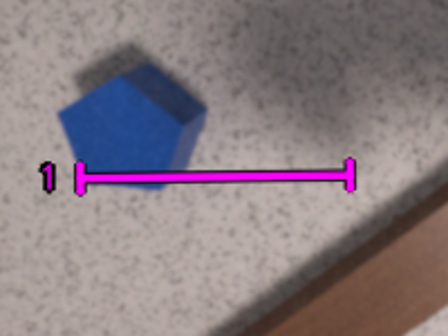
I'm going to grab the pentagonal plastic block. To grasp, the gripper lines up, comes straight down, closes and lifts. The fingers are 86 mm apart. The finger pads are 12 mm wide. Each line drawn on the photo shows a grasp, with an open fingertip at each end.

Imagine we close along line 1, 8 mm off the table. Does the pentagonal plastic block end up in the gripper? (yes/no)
no
